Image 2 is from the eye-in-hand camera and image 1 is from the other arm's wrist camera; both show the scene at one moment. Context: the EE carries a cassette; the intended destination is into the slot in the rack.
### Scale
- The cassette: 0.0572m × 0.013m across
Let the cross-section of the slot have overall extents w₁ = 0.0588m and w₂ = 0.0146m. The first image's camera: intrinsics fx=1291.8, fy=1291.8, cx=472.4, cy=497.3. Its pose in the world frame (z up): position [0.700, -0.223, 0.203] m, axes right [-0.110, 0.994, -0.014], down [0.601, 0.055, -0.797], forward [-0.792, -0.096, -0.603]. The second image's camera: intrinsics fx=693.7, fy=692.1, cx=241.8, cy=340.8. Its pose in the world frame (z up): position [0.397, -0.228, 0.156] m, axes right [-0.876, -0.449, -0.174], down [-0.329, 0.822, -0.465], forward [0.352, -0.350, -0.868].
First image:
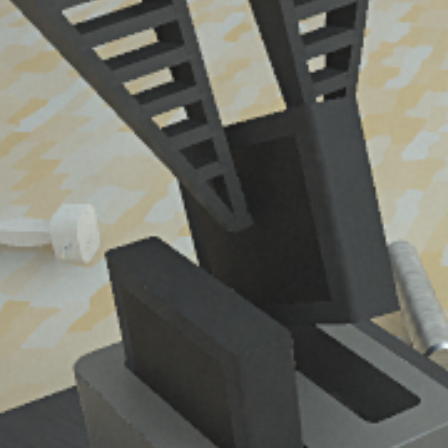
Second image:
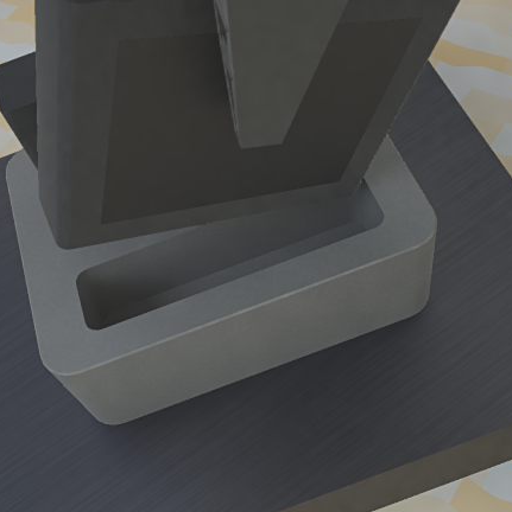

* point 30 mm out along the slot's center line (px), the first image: (311, 238)
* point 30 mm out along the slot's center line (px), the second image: (188, 133)
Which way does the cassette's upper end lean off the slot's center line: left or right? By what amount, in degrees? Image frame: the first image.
7° left
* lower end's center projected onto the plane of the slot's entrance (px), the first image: (306, 365)
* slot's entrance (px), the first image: (323, 359)
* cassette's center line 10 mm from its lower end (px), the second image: (220, 151)
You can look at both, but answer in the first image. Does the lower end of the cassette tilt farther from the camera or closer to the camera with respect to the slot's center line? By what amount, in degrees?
23° closer
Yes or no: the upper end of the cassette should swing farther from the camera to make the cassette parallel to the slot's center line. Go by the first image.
no
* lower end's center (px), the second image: (208, 192)
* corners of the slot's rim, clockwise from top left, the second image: (73, 273), (358, 167), (389, 222), (87, 334)
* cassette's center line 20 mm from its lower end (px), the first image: (281, 229)
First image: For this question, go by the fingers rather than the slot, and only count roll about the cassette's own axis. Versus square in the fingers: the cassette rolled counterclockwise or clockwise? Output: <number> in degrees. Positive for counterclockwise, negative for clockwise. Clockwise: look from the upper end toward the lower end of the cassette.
15
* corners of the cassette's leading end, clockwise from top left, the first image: (211, 329), (256, 316), (404, 309), (355, 323)
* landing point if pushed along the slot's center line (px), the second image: (221, 231)
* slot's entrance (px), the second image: (226, 248)
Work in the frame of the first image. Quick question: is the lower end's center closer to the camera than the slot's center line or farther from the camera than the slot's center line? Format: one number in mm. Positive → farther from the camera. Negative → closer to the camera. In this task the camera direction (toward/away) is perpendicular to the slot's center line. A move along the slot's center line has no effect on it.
-1.9
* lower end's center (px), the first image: (302, 319)
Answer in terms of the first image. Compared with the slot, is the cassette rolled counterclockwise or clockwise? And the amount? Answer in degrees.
6° counterclockwise
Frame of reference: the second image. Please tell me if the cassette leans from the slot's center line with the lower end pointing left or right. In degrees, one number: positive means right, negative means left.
-23
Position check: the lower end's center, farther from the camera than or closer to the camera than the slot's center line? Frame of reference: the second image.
farther
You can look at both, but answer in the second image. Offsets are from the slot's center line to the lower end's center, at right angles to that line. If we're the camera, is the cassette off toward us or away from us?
away from us
